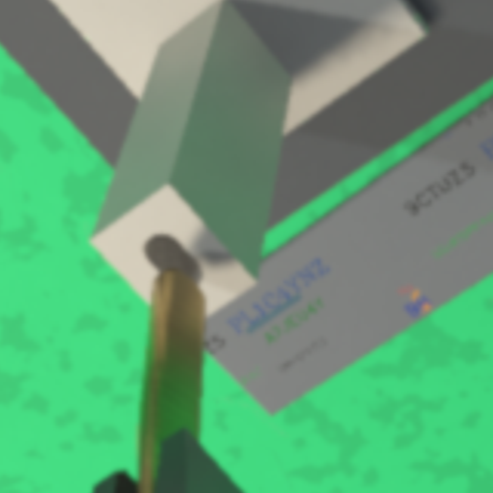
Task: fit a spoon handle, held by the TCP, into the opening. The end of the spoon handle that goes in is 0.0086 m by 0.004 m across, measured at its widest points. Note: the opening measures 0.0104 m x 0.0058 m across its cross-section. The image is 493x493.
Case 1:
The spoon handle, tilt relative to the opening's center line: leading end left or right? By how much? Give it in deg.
left, 4 deg
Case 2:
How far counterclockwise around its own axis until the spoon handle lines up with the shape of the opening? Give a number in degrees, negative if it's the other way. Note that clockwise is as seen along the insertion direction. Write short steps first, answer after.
Across its leading end, its midline runs from [166, 270] to [195, 289]
Matched to the opening, that would run from [169, 267] to [192, 292]
So it's rolled about 13° counterclockwise
Final answer: -13
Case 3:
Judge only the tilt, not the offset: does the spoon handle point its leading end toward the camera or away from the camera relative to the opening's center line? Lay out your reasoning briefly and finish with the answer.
Leading end at [180, 280]
30 mm back along its center line: [172, 384]
If it were straight, that would be at [151, 398]
The difference has a component of 18.1 px toward the camera
At about 6.31 px/mm, that's 18.1 / 6.31 = 2.9 mm
Its rear end leans asin(2.9 / 30) = 6° that way, so its leading end points away from the camera
Final answer: away
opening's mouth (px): [173, 262]
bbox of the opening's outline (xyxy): [143, 233, 202, 290]
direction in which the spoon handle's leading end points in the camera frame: [0.00, -0.55, 0.84]
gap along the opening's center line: 3.7 mm
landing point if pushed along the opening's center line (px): [184, 267]
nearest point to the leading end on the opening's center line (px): [170, 275]
